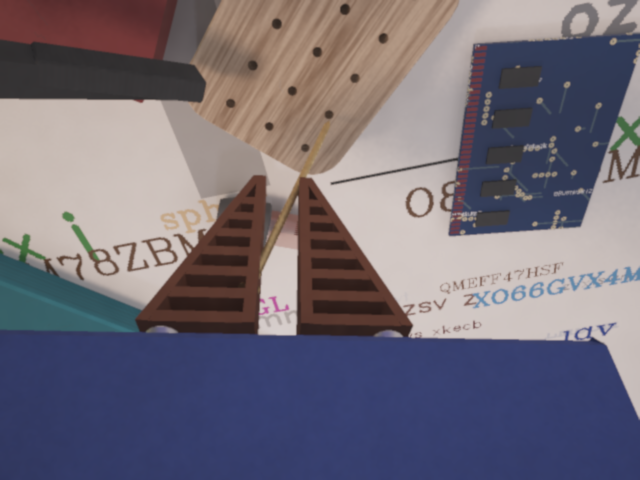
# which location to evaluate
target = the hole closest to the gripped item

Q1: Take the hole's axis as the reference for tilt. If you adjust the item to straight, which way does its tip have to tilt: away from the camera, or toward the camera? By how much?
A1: Away from the camera, 2 degrees

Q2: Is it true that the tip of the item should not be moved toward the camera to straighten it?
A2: Yes

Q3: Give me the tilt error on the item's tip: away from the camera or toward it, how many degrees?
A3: Toward the camera, 2°

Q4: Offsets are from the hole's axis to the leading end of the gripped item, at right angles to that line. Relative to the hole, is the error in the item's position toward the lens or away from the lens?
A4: Away from the lens

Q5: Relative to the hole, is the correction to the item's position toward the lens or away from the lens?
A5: Toward the lens

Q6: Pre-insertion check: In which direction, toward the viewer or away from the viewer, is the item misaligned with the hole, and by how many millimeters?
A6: Away from the viewer, 0.7 mm

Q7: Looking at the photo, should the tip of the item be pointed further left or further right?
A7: It should be pointed further left.

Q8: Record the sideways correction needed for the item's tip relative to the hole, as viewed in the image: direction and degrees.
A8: Left, 17°

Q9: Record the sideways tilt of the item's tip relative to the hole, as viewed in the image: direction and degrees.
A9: Right, 17°
